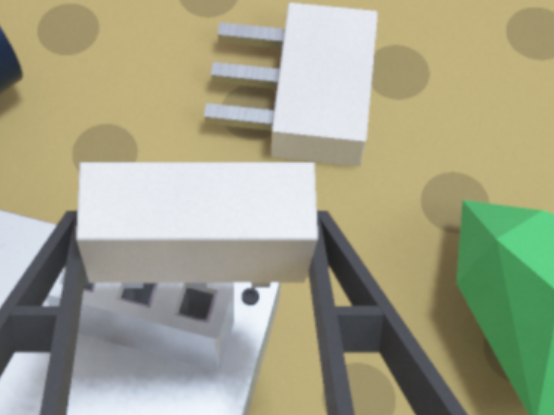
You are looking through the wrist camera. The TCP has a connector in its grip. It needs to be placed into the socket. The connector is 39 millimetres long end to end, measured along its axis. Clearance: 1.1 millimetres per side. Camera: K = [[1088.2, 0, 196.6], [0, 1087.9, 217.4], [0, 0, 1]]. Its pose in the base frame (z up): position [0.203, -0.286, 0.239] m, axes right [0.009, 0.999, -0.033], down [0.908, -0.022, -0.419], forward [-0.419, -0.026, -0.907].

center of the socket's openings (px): (138, 287)
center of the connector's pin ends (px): (197, 278)
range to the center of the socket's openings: 21.8 cm
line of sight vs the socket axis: 22 deg
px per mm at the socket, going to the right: 5.0
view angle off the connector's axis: 18 deg
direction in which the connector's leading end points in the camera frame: [0.00, 0.37, 0.93]
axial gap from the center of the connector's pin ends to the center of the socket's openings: 10.7 mm
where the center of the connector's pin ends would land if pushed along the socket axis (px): (198, 298)
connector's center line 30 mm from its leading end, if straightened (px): (191, 211)
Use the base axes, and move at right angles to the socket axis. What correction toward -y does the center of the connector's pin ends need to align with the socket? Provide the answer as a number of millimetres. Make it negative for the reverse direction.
12.0
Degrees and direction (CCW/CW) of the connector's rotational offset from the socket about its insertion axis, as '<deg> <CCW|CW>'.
16 CCW
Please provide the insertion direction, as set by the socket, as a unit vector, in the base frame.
[0.00, 0.00, -1.00]
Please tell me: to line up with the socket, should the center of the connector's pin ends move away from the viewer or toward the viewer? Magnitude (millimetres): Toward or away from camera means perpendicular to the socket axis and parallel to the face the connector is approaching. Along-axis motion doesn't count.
away, 4.5 mm
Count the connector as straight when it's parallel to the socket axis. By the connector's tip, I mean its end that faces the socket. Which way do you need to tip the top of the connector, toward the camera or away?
away
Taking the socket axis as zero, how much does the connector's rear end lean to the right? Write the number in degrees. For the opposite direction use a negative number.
1
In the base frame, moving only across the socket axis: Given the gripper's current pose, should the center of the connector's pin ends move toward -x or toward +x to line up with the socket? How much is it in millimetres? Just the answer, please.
-x, 2.7 mm
